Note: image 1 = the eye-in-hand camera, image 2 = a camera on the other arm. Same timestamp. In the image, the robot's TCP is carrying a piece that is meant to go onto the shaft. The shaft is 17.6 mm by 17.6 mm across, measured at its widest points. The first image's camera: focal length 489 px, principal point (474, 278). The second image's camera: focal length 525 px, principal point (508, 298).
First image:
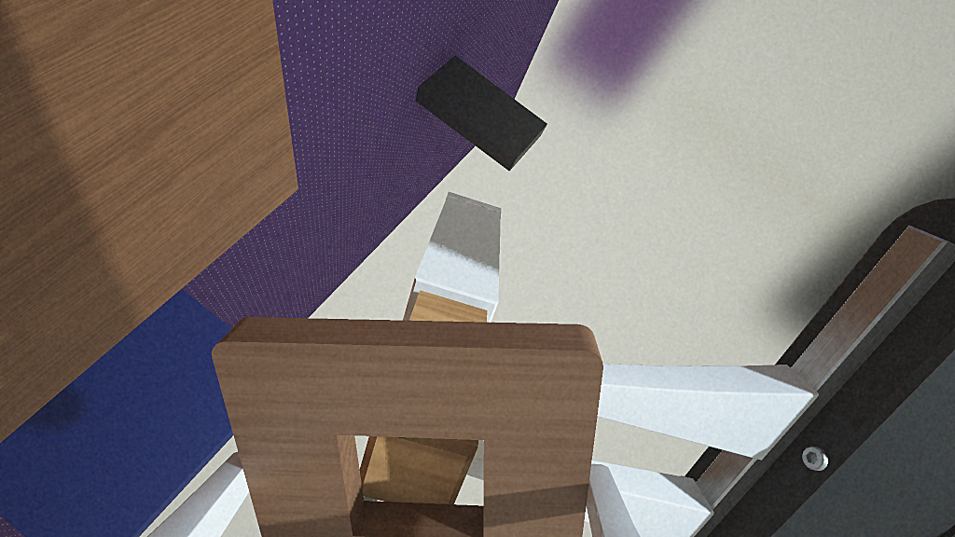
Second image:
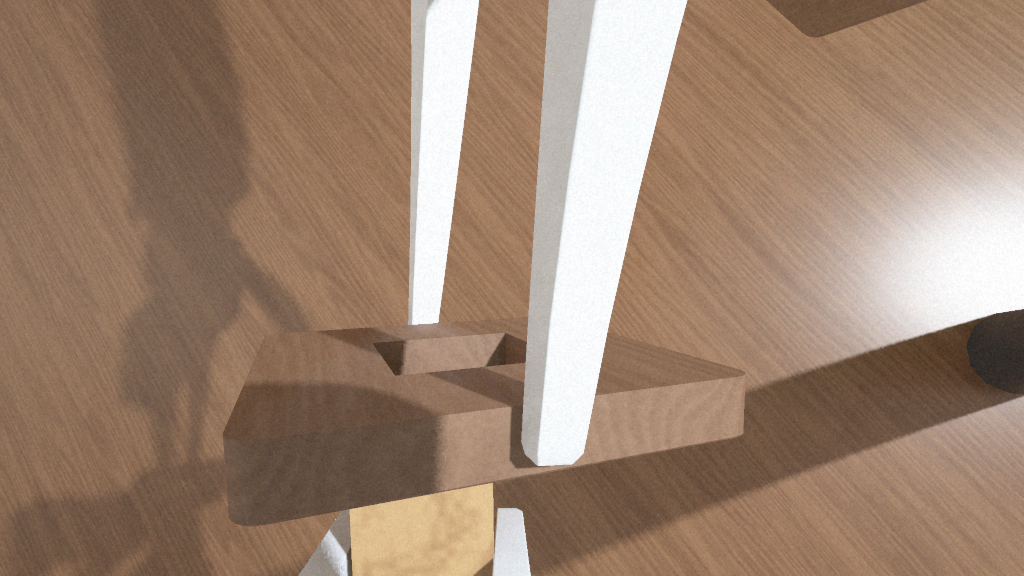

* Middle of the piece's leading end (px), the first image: (421, 457)
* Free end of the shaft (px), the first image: (411, 476)
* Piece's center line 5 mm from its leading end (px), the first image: (415, 481)
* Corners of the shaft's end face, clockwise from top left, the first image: (378, 432), (467, 456), (442, 517), (359, 495)
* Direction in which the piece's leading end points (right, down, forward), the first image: [0.06, -0.42, 0.91]
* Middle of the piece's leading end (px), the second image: (461, 399)
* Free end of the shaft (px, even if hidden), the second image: (426, 400)
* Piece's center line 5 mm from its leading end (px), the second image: (460, 363)
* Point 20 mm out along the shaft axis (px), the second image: (422, 255)
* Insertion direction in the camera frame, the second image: [0.01, 0.99, 0.10]
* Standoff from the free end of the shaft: 0 mm
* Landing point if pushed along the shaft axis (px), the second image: (461, 400)
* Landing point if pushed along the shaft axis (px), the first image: (421, 456)
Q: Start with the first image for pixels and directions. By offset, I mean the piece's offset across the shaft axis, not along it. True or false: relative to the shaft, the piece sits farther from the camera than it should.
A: False
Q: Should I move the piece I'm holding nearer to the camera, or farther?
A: I should move it farther.
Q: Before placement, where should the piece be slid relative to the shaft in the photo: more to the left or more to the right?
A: It should be slid more to the left.
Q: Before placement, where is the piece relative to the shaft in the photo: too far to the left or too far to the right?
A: It's too far to the right.
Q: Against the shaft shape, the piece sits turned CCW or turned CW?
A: CCW
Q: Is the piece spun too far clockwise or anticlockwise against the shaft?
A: anticlockwise
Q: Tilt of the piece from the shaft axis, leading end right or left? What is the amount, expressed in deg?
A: 0 degrees
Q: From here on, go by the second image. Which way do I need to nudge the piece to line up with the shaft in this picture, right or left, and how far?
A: Left, 5 mm
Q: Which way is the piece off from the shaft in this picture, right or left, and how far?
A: Right, 5 mm
